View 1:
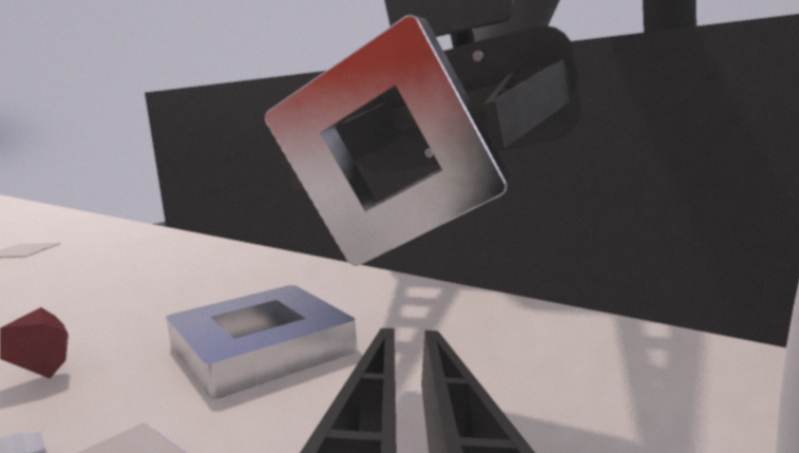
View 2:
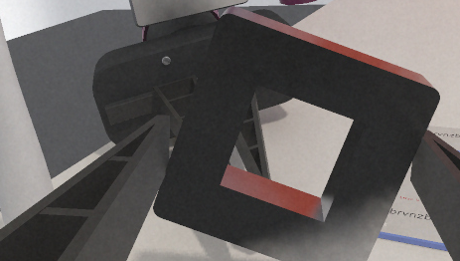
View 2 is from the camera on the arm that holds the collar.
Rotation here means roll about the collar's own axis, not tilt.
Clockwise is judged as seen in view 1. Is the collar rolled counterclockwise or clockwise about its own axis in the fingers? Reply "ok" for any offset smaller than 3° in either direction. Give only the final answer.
counterclockwise
